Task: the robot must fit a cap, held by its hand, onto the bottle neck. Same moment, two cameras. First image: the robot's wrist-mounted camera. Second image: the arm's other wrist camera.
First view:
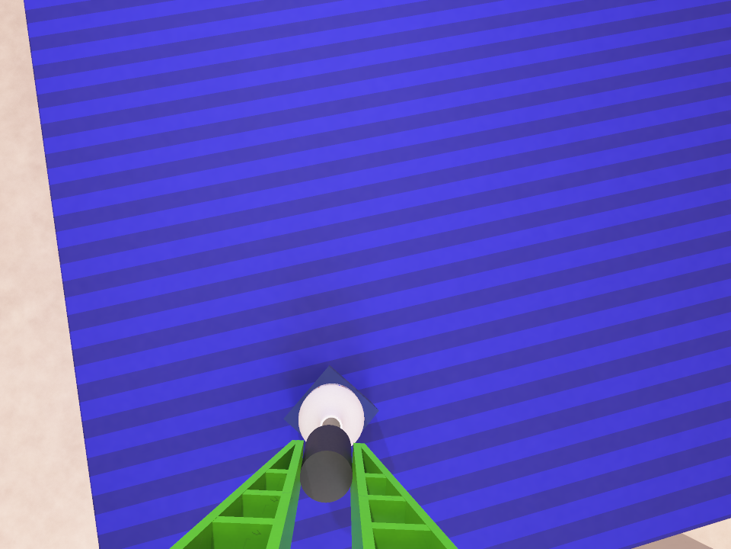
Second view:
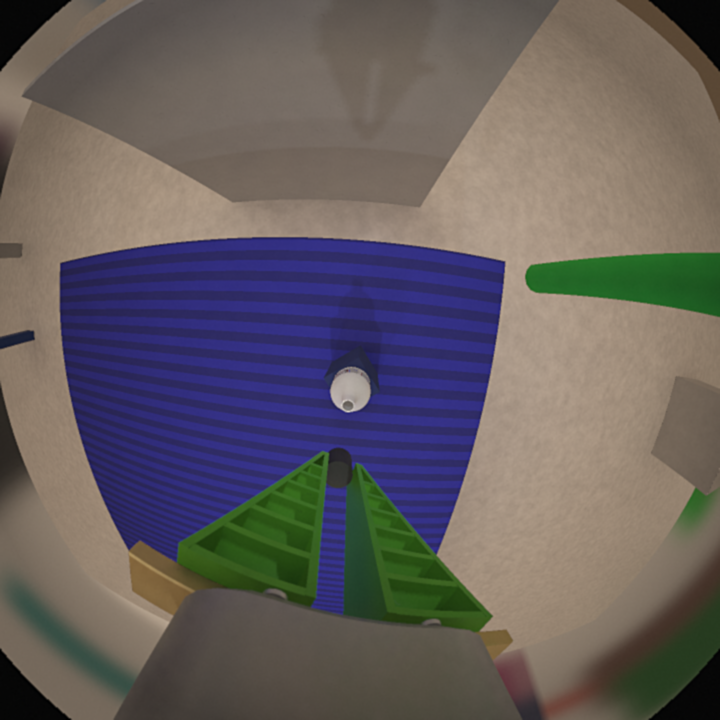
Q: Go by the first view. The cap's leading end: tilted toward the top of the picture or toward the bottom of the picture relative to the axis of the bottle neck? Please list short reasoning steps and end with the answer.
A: Leading end at (328, 447)
20 mm back along its center line: (326, 471)
If it were straight, that would be at (327, 458)
The difference has a component of 13.7 px toward the bottom of the picture
At about 3.24 px/mm, that's 13.7 / 3.24 = 4.2 mm
Its tail end leans asin(4.2 / 20) = 12° that way, so its leading end points toward the top of the picture
Answer: up
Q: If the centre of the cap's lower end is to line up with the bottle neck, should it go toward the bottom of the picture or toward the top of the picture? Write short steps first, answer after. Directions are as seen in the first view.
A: Leading end at (328, 447), bottle neck at (331, 427)
Gap along the axis ≈ 81.4 mm
Pushed straight on, it lands at (330, 419)
Its miss has a component of 7.3 px toward the top of the picture
Scale that way ≈ 1.94 px/mm
Offset = 7.3 / 1.94 = 3.8 mm
Answer: down
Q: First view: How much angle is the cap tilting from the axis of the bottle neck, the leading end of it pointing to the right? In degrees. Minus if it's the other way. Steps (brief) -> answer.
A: Leading end at (328, 447)
20 mm back along its center line: (326, 471)
If it were straight, that would be at (327, 458)
The difference has a component of 0.8 px to the left
At about 3.07 px/mm, that's 0.8 / 3.07 = 0.3 mm
Its tail end leans asin(0.3 / 20) = 1° that way, so its leading end points to the right
Answer: 1
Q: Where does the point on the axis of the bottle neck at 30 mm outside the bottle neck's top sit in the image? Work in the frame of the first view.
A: (330, 435)
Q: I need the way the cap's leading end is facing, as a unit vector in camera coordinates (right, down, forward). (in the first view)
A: [-0.05, -0.03, 1.00]
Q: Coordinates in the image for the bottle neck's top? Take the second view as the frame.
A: (347, 405)
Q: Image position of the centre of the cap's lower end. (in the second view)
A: (338, 459)
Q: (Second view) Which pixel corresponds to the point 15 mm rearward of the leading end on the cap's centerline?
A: (338, 468)
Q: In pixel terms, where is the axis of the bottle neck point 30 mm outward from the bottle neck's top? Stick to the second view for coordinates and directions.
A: (345, 420)
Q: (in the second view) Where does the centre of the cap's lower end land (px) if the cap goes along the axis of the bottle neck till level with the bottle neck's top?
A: (347, 409)
